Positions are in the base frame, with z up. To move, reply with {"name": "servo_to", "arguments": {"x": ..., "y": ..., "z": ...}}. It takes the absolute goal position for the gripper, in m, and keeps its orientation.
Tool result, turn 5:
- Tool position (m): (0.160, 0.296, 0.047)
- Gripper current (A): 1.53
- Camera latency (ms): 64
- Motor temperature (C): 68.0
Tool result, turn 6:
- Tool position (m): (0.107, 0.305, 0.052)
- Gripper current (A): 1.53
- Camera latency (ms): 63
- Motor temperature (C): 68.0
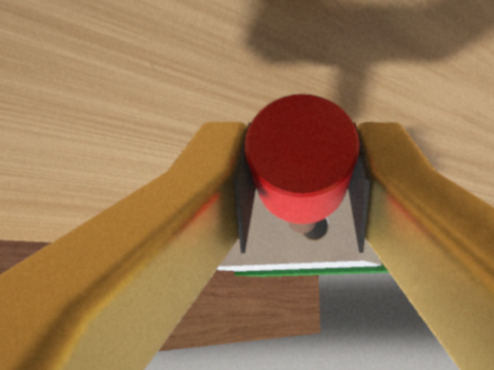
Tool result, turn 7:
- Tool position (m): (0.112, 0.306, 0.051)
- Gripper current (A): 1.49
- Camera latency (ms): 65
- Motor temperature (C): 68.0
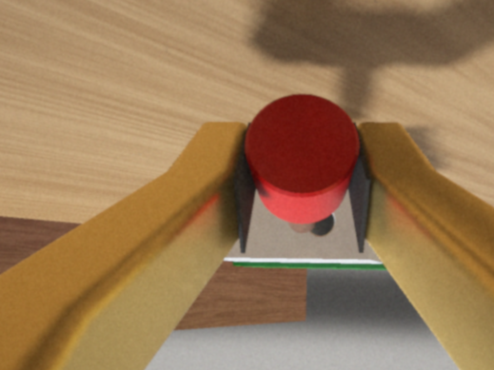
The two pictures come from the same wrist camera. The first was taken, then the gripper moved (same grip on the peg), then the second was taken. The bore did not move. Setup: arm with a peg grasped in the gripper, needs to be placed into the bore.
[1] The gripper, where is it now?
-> (0.112, 0.306, 0.051)
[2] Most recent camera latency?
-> 65 ms
